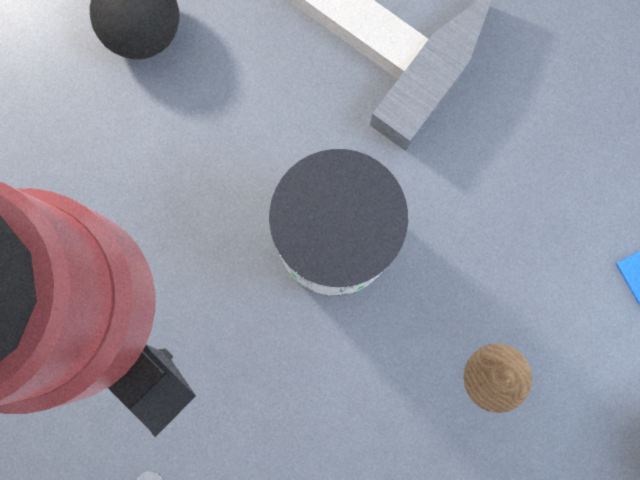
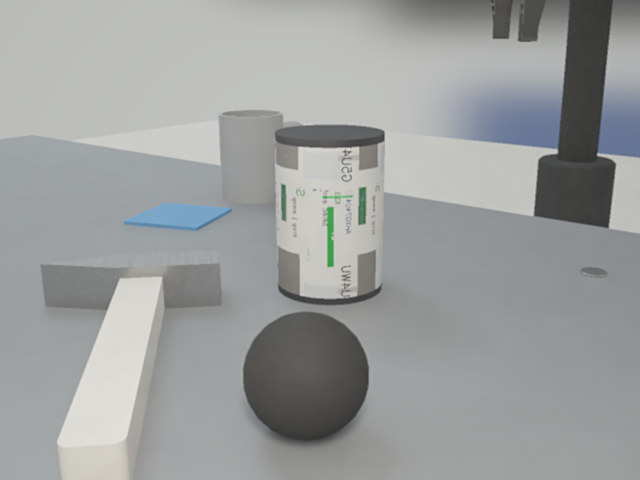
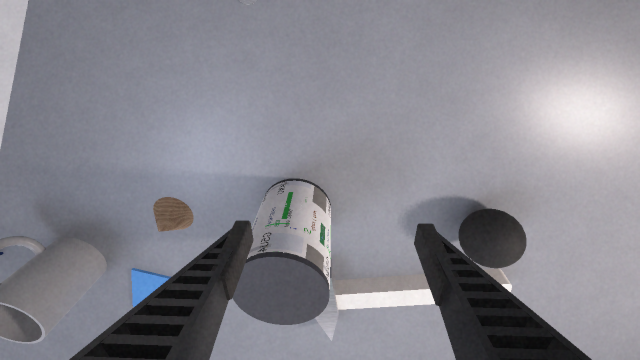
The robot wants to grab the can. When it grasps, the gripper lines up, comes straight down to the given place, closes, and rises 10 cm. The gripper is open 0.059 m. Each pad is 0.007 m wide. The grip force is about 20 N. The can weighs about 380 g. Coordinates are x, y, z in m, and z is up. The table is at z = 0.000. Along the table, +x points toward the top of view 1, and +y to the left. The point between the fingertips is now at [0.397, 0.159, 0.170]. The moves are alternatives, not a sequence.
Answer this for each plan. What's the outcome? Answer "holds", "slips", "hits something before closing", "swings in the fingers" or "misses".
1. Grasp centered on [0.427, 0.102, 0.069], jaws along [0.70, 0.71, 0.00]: misses
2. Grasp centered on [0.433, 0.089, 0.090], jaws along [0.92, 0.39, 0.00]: slips
